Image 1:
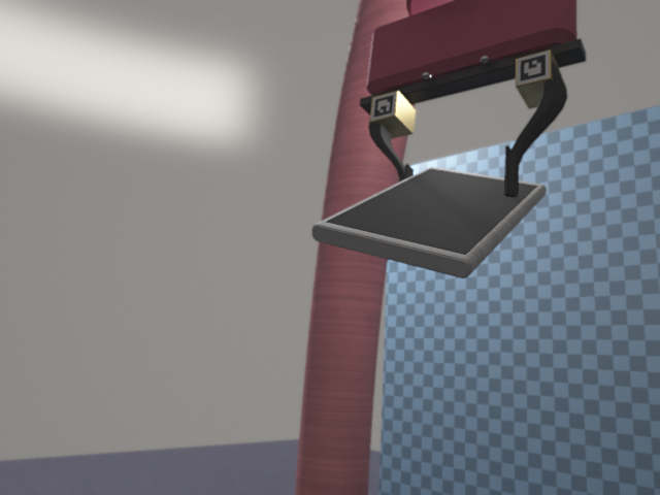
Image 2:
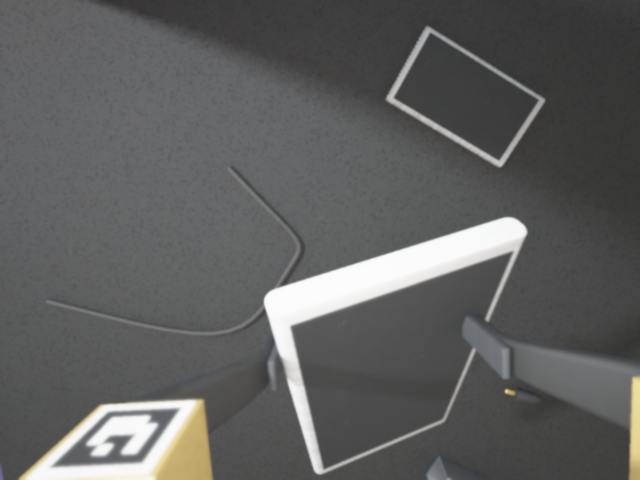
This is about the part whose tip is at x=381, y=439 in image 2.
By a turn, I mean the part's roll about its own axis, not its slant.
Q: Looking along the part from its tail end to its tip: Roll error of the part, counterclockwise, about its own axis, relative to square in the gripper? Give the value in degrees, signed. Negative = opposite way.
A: 18

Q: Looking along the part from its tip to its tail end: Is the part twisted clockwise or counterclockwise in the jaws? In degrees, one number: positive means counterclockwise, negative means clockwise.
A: -18

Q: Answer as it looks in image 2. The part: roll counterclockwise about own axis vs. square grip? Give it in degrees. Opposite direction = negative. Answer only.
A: 18

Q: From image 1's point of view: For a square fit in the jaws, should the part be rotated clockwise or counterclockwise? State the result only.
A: Counterclockwise
